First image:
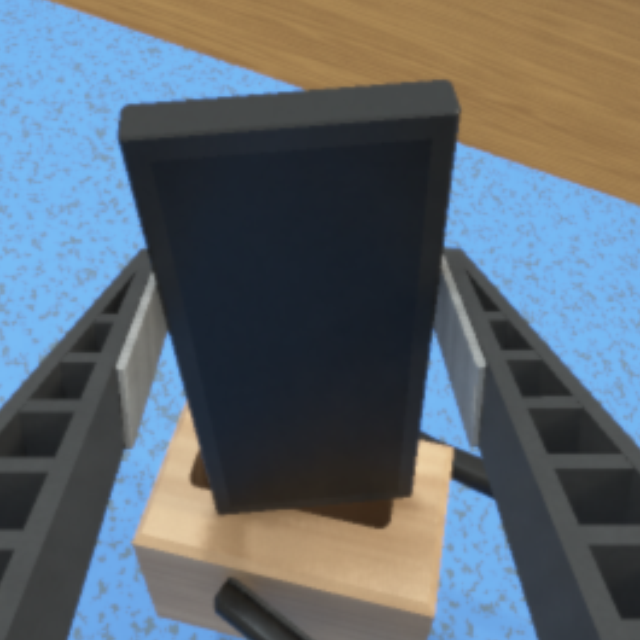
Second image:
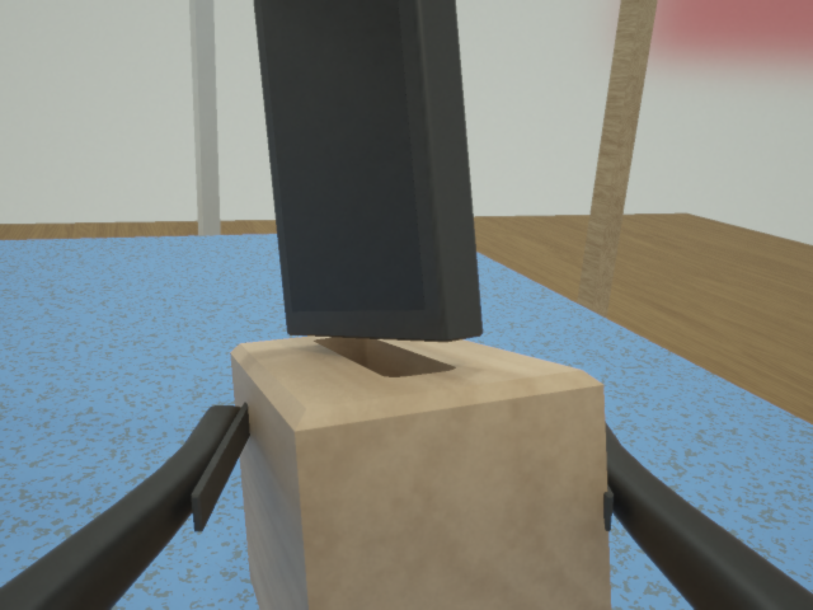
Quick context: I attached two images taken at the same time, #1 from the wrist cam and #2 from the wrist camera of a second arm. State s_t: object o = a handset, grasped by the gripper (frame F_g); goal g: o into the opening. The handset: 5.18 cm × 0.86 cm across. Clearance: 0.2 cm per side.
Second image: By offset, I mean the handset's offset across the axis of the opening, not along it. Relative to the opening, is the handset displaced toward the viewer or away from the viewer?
Toward the viewer

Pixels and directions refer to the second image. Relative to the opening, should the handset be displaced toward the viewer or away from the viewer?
Away from the viewer

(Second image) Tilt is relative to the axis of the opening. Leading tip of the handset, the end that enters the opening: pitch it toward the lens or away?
Away

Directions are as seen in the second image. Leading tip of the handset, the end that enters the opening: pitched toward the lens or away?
Toward the lens

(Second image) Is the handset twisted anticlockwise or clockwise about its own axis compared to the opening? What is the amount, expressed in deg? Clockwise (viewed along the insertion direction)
18° anticlockwise

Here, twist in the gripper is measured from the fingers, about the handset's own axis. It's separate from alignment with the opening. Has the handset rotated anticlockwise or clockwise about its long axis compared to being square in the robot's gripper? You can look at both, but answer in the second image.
anticlockwise

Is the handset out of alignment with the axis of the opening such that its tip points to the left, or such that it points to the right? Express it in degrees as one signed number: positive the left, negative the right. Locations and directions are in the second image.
-1

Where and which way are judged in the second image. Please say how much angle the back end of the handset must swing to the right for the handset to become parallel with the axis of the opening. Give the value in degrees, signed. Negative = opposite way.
+1
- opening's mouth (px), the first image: (291, 485)
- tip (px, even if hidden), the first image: (313, 491)
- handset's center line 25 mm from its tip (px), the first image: (310, 445)
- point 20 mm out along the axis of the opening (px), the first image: (290, 449)
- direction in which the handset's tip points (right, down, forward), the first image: [0.04, 0.71, 0.70]
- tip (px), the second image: (371, 335)
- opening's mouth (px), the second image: (372, 351)
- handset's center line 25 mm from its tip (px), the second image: (358, 199)
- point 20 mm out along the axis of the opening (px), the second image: (365, 249)
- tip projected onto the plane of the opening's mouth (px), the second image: (372, 357)
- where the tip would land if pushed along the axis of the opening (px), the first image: (313, 498)
